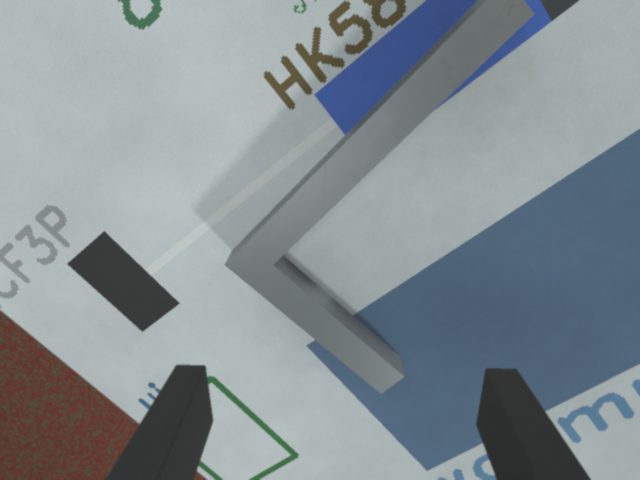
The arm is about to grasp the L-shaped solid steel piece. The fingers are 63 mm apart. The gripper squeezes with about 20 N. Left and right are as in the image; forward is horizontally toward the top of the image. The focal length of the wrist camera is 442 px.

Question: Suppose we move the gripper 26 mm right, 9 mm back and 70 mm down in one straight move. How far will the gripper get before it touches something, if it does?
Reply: All the way
